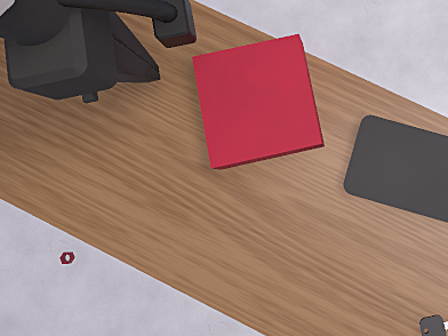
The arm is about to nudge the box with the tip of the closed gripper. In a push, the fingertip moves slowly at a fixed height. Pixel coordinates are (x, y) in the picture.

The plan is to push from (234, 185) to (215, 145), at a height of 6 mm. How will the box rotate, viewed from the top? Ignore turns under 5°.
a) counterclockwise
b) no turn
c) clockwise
c
